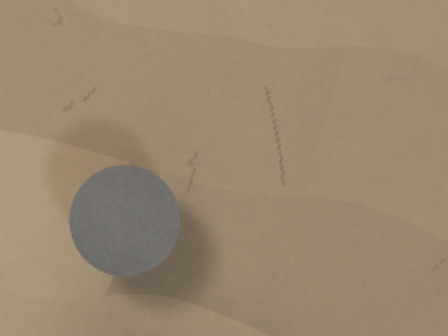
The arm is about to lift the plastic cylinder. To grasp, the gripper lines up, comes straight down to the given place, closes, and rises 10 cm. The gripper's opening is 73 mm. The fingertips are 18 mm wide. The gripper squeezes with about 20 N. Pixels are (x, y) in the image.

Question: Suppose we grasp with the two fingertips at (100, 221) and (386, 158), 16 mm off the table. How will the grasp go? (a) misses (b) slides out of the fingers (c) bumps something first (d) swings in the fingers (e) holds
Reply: c
